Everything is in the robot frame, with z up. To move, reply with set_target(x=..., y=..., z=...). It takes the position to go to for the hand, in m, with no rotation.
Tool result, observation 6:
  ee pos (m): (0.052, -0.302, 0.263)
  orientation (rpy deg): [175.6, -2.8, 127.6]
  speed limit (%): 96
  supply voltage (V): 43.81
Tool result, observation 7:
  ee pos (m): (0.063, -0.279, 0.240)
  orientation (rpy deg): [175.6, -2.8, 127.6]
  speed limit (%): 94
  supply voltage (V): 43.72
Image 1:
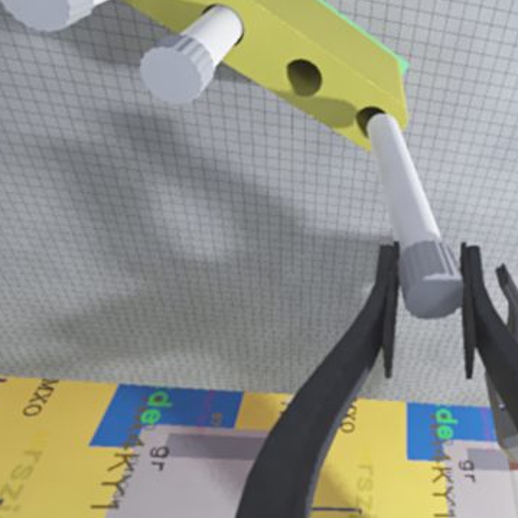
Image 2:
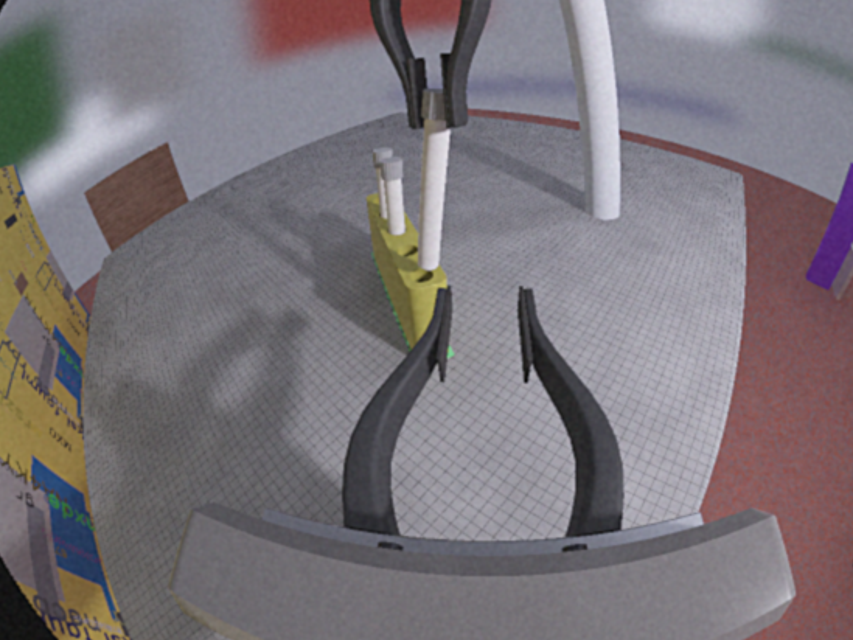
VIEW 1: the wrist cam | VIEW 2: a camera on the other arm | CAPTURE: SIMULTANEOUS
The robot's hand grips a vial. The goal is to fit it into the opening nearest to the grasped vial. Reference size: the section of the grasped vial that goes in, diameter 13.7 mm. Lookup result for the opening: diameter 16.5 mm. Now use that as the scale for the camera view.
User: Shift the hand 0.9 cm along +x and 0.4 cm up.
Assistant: set_target(x=0.072, y=-0.279, z=0.244)
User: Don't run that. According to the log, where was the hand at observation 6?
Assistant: (0.052, -0.302, 0.263)
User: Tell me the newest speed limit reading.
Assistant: 94%
